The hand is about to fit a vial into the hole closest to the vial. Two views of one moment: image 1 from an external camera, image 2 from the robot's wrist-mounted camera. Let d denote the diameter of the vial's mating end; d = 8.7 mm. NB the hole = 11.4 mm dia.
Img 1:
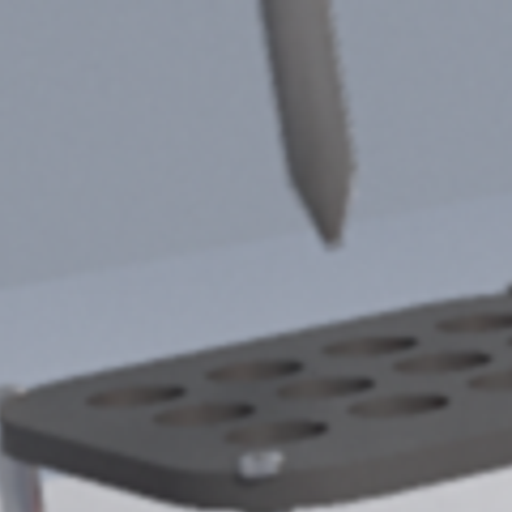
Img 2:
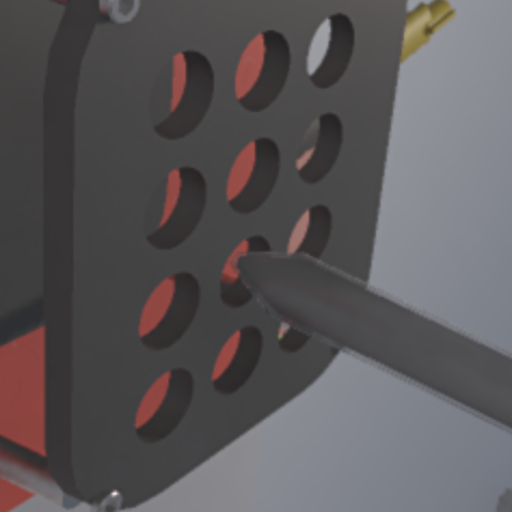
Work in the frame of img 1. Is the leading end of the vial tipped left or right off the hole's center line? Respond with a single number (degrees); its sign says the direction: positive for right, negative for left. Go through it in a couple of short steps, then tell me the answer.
Leading end at (333, 247)
20 mm back along its center line: (305, 73)
If it were straight, that would be at (314, 72)
The difference has a component of 8.8 px left
At about 8.81 px/mm, that's 8.8 / 8.81 = 1.0 mm
Its back end leans asin(1.0 / 20) = 3° that way, so its leading end points right
Answer: 3
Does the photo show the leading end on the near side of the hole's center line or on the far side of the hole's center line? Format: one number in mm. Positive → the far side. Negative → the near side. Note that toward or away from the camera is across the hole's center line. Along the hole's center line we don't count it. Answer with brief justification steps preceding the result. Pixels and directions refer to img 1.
Img 1: leading end at (333, 247), hole at (370, 346)
Img 2: leading end at (236, 259), hole at (176, 208)
Let g be the gap along the axis, d the offset away from img 1's camera, and s the offset to the right in img 1
s ≈ -3.0 mm
In img 1 it looks 11.6 mm out along the axis: 0.98 g + 0.19 d = 11.6
In img 2 it looks 8.8 mm out along the axis: 0.82 g - 0.57 d - 0.02 s = 8.8
Solving: g = 11.6 mm, d = 1.3 mm
Answer: 1.3
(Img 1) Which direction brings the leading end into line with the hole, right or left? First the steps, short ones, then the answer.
Leading end at (333, 247), hole at (370, 346)
Gap along the axis ≈ 11.5 mm
Pushed straight in, it lands at (344, 346)
Its miss has a component of 25.9 px left
Scale that way ≈ 8.63 px/mm
Offset = 25.9 / 8.63 = 3.0 mm
Answer: right
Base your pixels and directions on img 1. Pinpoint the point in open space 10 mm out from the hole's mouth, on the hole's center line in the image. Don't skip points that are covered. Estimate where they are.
(361, 260)
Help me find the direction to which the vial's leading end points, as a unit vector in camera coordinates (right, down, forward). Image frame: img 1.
[0.13, 0.92, 0.37]
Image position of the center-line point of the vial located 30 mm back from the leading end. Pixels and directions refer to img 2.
(440, 358)
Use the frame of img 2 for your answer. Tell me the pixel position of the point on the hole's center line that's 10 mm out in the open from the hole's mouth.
(241, 235)
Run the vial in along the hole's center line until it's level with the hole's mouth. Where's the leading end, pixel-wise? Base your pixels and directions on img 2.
(160, 228)
